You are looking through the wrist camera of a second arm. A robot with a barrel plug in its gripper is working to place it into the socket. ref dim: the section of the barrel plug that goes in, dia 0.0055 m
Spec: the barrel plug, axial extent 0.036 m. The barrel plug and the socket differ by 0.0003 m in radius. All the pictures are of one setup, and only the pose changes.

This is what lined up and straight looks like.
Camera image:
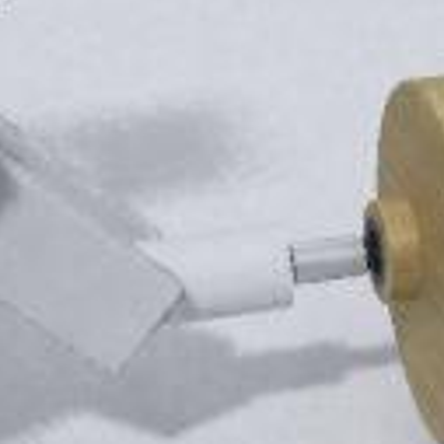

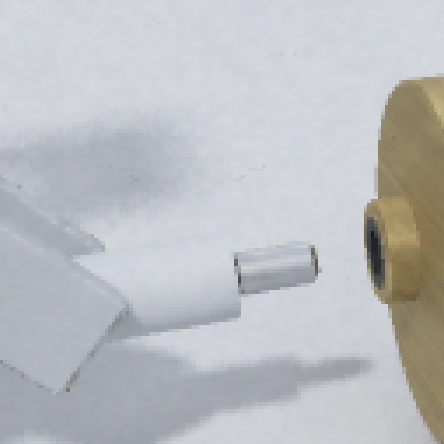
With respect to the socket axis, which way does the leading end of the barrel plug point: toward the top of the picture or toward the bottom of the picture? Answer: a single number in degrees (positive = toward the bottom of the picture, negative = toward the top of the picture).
-2
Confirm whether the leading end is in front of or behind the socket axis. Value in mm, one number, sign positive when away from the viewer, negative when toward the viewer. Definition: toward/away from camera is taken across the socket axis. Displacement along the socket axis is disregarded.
-4
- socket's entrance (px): [375, 252]
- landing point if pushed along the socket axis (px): [380, 251]
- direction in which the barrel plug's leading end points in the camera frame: [0.96, -0.20, 0.19]

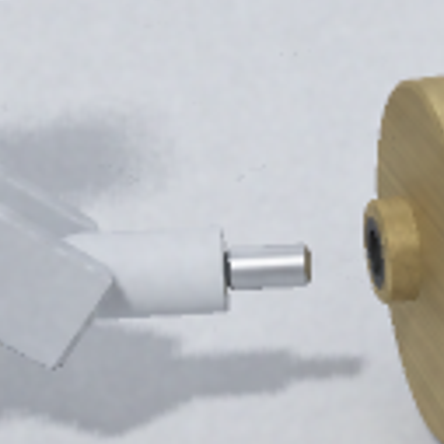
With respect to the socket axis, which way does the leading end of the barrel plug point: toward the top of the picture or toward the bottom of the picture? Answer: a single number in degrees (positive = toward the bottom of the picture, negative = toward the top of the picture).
5
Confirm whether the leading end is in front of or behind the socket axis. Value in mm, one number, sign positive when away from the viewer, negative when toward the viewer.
-3
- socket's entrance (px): [375, 252]
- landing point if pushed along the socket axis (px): [380, 255]
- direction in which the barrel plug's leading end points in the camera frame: [1.00, -0.06, 0.02]

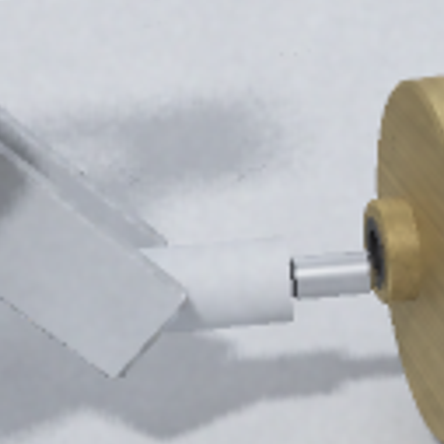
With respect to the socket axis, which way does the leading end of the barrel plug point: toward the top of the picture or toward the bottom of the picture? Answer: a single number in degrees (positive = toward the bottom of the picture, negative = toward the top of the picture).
3
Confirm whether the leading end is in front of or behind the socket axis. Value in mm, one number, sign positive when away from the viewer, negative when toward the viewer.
-3
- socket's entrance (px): [375, 252]
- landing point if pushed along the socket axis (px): [381, 270]
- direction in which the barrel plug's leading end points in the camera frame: [0.99, -0.10, 0.08]

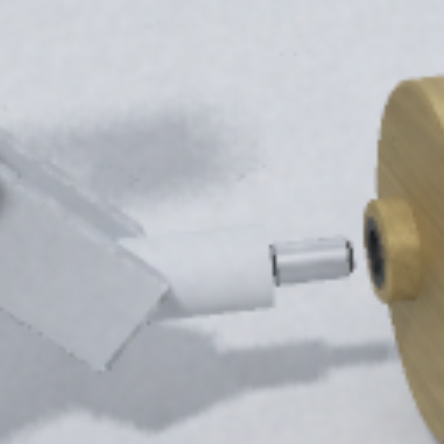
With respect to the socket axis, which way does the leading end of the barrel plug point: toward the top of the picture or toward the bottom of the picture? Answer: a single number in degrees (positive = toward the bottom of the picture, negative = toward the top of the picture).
1
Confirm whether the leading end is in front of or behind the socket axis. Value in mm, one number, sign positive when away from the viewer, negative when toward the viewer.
1
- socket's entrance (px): [375, 252]
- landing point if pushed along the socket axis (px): [373, 253]
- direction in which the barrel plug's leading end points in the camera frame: [0.98, -0.13, 0.13]

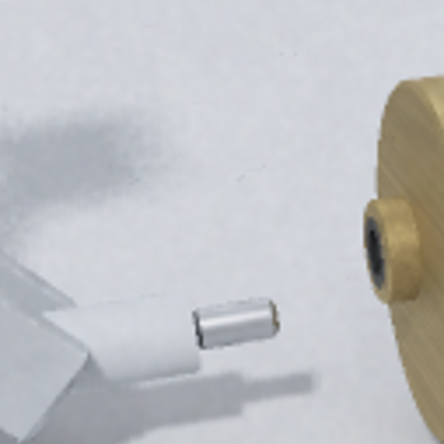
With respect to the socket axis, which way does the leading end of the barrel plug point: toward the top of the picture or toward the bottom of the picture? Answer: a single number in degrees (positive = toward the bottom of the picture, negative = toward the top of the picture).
-1
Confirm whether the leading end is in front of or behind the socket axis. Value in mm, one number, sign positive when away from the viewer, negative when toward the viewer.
3
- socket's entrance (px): [375, 252]
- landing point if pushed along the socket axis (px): [376, 301]
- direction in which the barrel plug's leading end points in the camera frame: [0.98, -0.18, 0.12]

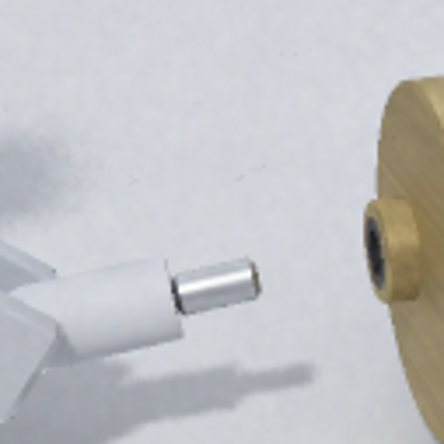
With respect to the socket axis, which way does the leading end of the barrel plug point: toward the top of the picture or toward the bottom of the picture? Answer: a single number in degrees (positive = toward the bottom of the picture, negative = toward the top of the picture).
-5
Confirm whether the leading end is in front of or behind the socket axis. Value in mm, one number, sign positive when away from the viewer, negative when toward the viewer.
-2
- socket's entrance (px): [375, 252]
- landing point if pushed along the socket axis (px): [379, 260]
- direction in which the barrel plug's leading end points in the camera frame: [0.97, -0.23, 0.05]

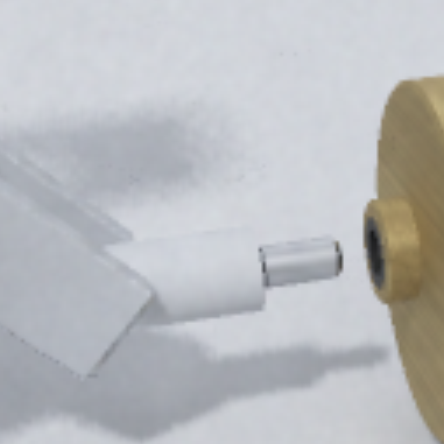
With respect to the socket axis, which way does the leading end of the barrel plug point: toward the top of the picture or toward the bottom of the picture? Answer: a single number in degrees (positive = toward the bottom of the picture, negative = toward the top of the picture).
0
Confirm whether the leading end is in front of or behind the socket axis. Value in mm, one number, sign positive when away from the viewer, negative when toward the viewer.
0
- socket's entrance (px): [375, 252]
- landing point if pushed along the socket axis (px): [374, 251]
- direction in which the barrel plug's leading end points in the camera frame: [0.97, -0.17, 0.17]
